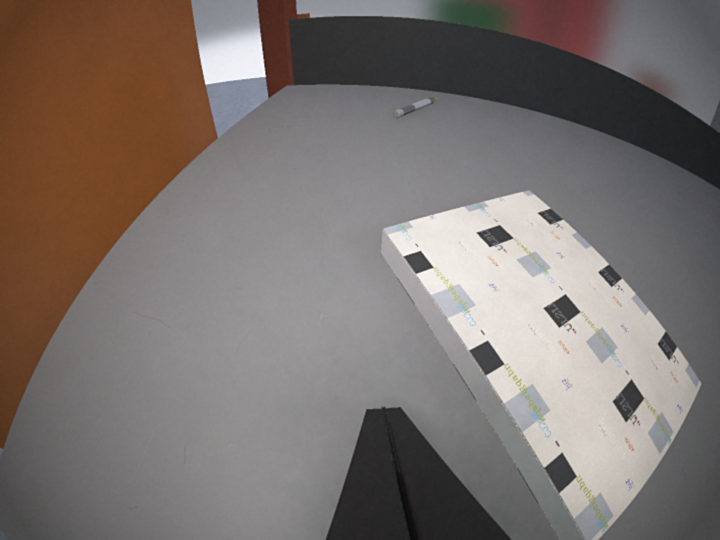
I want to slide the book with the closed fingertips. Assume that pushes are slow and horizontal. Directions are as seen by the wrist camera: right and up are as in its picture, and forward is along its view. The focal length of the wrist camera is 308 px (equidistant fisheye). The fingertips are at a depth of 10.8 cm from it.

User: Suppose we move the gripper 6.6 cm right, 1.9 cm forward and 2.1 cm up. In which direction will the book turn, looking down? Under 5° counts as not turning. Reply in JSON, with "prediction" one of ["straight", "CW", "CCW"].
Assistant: {"prediction": "straight"}

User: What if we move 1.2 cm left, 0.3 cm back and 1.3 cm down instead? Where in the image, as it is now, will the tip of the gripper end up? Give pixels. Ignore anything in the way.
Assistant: (351, 451)

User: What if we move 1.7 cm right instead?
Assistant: (426, 417)

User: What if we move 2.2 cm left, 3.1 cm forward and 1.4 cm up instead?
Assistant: (333, 362)

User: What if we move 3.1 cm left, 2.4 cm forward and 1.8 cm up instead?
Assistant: (311, 357)

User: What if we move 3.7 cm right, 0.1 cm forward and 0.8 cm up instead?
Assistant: (474, 394)
